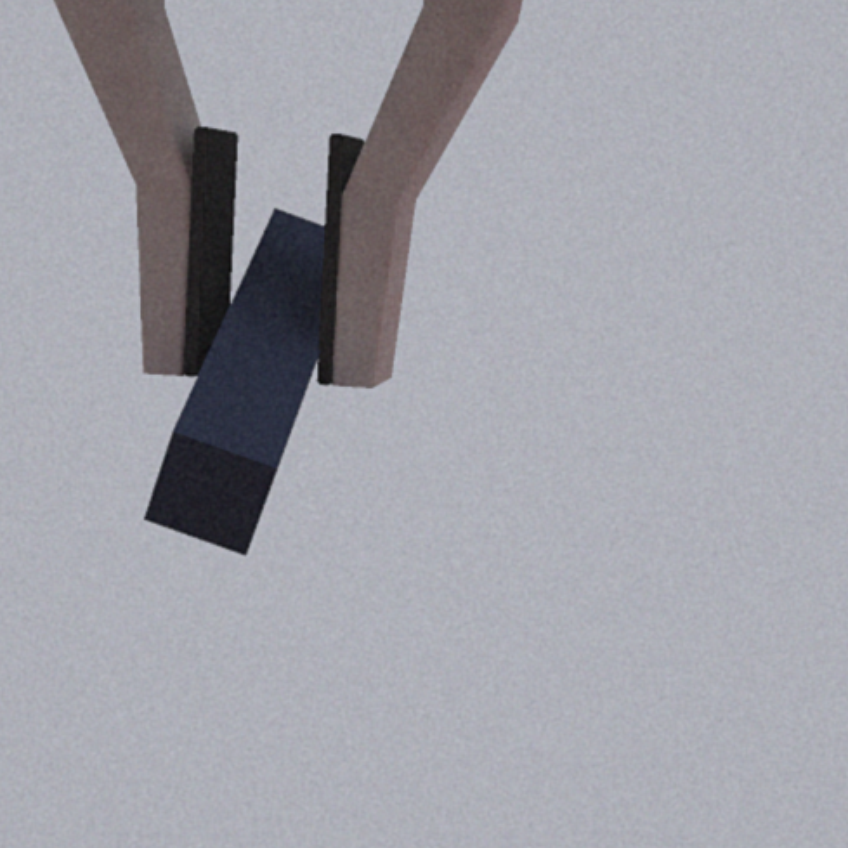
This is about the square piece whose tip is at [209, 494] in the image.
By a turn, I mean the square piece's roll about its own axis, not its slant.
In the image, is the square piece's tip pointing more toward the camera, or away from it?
toward

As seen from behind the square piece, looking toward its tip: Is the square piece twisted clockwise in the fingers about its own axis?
no
